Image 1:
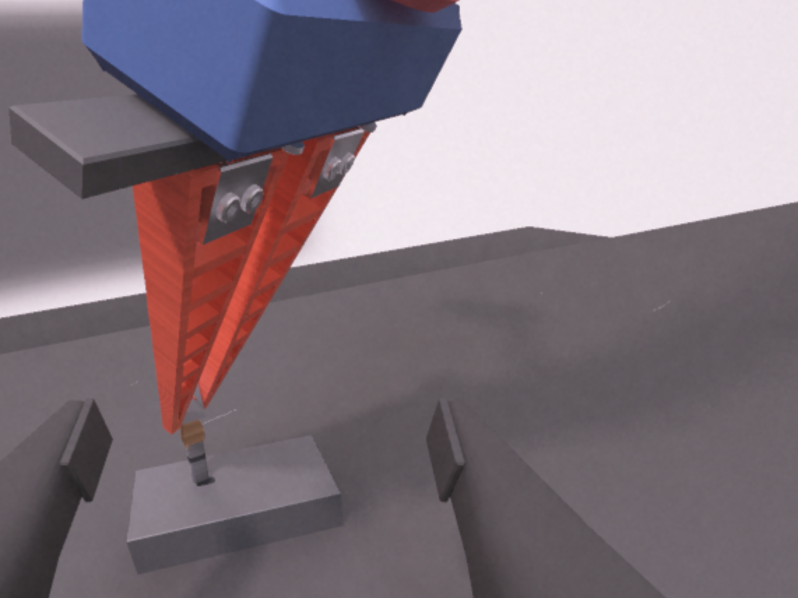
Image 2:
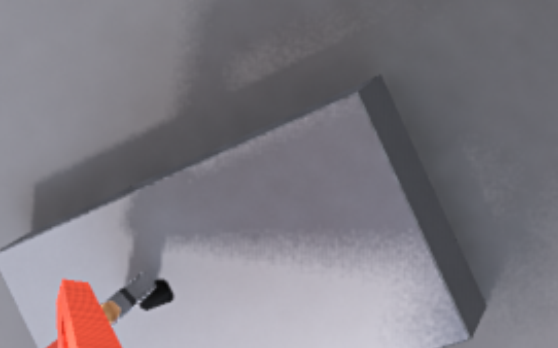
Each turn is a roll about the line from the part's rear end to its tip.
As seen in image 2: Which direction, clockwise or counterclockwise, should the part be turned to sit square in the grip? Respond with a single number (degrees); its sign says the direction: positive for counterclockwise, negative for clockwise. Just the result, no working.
+26

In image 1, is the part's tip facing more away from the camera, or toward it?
away
